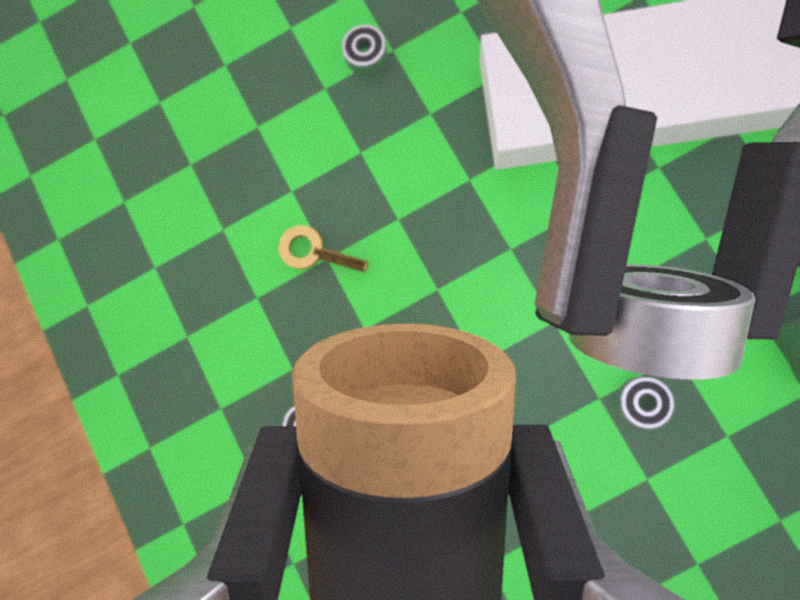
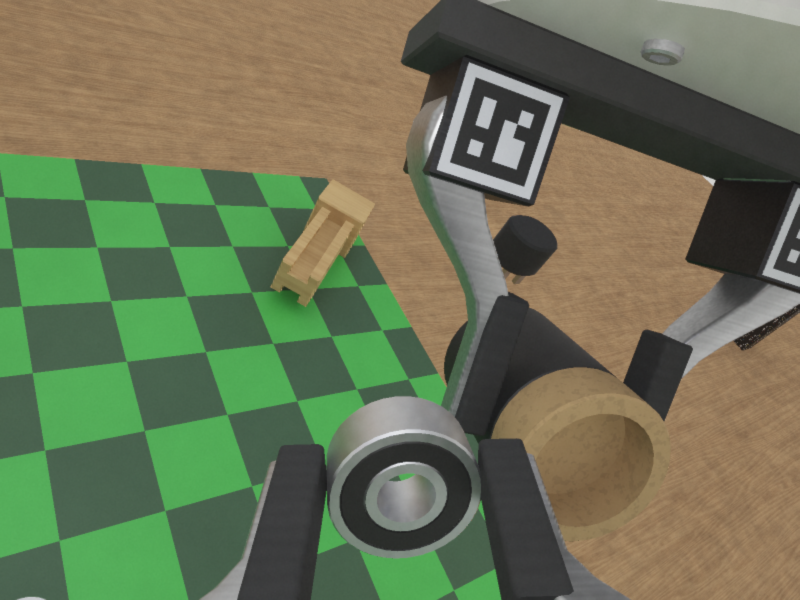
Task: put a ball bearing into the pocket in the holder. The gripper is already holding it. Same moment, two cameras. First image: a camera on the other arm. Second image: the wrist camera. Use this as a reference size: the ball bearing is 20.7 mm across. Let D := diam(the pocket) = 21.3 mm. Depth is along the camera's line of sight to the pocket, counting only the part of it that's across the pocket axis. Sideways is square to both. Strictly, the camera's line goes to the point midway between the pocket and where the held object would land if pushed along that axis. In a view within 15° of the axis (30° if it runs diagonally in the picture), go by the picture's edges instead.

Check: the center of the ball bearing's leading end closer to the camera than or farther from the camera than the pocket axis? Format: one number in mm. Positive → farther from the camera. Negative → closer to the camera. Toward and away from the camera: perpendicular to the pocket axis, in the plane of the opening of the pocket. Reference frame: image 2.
-21.0
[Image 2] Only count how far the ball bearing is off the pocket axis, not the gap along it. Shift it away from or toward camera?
Away
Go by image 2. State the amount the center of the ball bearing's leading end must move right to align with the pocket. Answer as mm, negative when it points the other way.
24.7
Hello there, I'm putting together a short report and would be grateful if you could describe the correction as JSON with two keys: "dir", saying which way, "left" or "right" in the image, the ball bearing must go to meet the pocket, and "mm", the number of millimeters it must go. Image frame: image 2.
{"dir": "right", "mm": 24.7}
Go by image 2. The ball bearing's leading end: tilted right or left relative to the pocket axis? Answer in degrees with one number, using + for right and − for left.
2.7
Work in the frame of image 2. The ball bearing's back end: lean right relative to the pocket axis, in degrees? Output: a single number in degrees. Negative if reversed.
-2.7
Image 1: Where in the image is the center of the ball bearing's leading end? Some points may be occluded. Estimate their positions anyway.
(650, 345)
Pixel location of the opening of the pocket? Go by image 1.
(403, 362)
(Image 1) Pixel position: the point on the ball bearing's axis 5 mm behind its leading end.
(656, 309)
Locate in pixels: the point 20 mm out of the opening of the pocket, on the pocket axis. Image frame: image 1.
(402, 204)
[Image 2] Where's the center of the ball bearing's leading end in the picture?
(398, 458)
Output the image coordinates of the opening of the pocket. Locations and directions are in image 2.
(592, 472)
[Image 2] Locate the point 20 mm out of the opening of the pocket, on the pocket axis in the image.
(670, 567)
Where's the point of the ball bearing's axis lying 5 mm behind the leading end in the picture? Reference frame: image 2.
(402, 481)
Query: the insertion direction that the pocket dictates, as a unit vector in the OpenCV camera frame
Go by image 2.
[-0.18, -0.33, 0.93]
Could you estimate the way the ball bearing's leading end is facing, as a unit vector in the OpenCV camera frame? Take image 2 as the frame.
[-0.14, -0.35, 0.93]
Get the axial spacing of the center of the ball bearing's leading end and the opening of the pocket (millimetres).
0.7 mm
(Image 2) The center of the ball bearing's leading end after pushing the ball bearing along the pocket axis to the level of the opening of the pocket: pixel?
(397, 456)
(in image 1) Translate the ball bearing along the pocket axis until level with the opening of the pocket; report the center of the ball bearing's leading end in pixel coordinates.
(649, 350)
